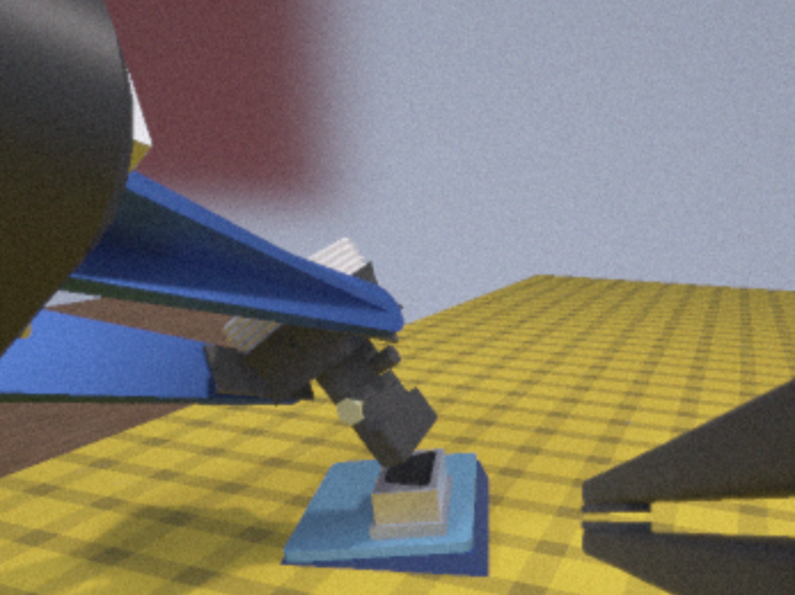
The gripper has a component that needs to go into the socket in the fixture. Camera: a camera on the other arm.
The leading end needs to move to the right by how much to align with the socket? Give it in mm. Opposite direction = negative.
-0.5
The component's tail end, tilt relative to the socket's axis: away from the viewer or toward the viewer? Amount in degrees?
Away, 5.7 deg
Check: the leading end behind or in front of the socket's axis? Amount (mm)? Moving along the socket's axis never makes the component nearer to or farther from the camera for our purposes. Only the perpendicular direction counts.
Hard to tell from this view: somewhere between 7.0 mm in front and 4.0 mm behind. A closer look or another angle would help.
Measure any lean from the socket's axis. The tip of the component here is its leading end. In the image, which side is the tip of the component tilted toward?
Right
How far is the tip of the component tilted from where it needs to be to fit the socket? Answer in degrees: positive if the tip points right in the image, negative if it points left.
+29.4°
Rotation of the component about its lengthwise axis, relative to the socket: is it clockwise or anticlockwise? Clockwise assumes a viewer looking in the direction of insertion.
Clockwise
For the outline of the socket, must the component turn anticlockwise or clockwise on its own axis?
Anticlockwise
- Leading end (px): (408, 446)
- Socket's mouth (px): (410, 469)
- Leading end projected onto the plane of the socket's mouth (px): (412, 473)
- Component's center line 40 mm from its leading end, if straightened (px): (395, 334)
